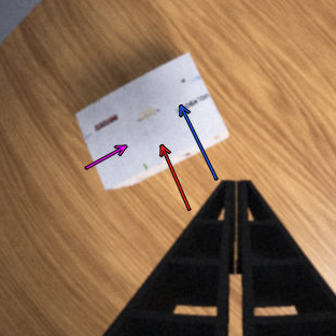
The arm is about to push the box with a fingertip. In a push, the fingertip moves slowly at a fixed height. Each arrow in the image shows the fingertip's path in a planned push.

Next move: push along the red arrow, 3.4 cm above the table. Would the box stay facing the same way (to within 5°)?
Yes
